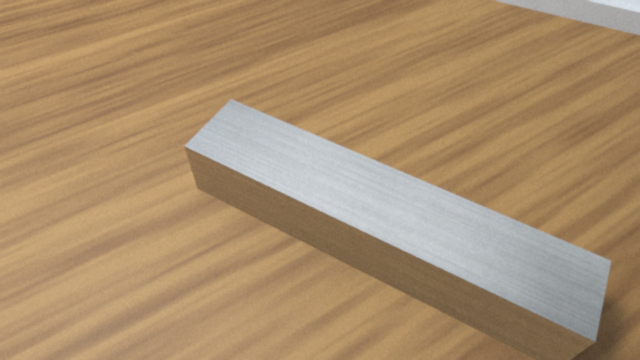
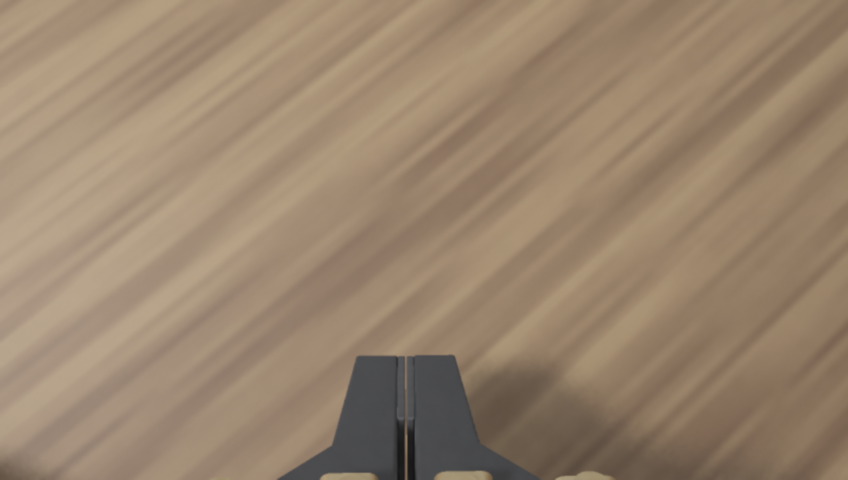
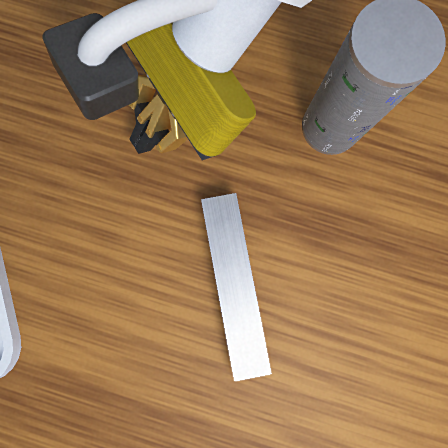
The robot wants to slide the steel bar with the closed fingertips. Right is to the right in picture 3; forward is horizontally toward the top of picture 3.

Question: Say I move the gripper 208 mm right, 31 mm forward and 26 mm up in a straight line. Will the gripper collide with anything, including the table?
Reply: Yes.
